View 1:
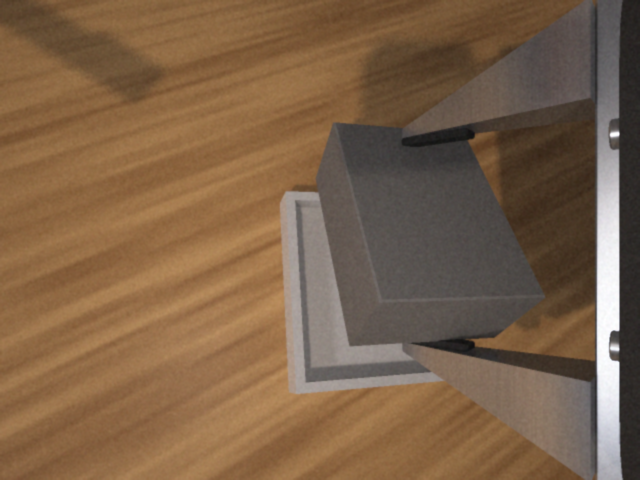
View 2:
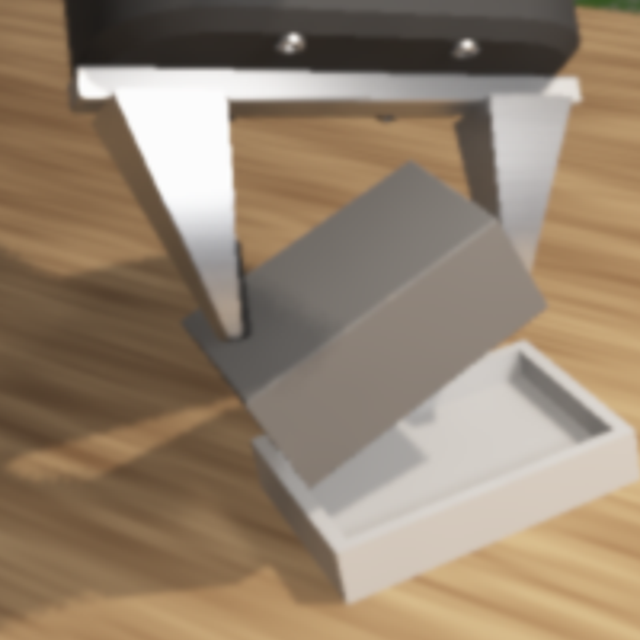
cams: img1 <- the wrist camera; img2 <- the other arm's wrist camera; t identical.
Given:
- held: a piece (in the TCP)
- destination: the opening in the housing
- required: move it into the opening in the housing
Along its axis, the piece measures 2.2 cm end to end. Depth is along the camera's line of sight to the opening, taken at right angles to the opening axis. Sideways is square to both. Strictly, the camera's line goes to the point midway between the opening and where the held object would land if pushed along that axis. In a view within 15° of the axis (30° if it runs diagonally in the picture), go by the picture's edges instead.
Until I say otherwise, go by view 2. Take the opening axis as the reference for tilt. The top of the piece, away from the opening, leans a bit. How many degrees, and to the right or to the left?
19.4° to the left

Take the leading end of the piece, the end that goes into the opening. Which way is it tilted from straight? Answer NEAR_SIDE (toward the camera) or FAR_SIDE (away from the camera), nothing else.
FAR_SIDE

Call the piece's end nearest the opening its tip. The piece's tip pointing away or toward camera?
away

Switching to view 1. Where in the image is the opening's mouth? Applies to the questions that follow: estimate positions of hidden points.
[364, 284]

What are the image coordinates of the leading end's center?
[397, 252]

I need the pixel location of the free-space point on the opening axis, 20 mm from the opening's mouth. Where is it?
[390, 271]

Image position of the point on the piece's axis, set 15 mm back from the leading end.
[418, 219]

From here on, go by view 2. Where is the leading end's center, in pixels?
[391, 356]

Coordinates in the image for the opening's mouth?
[440, 435]

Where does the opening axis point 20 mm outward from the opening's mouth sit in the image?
[425, 345]

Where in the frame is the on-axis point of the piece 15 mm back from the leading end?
[353, 298]

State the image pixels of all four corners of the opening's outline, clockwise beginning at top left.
[269, 440], [518, 349], [614, 429], [346, 539]

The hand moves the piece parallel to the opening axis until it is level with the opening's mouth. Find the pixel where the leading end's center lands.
[406, 437]

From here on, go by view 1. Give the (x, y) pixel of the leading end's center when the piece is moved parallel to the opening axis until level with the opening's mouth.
[373, 266]

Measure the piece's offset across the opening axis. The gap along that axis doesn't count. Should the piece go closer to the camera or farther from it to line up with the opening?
Closer

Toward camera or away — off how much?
6 mm away from the camera.
